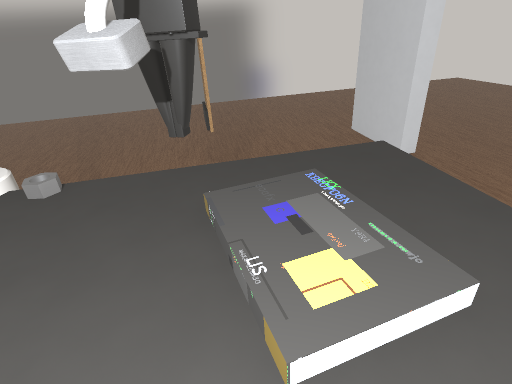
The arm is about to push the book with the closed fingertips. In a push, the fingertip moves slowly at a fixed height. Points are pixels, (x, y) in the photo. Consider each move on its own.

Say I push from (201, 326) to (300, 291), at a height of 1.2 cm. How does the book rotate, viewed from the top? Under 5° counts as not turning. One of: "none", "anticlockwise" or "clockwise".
anticlockwise

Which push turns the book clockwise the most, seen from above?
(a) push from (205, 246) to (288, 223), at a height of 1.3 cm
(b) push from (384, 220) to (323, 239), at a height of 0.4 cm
(a)

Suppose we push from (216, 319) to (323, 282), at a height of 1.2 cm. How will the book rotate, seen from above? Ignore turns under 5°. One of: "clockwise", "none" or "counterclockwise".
counterclockwise

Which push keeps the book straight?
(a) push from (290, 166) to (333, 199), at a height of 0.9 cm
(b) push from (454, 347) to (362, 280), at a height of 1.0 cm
(b)
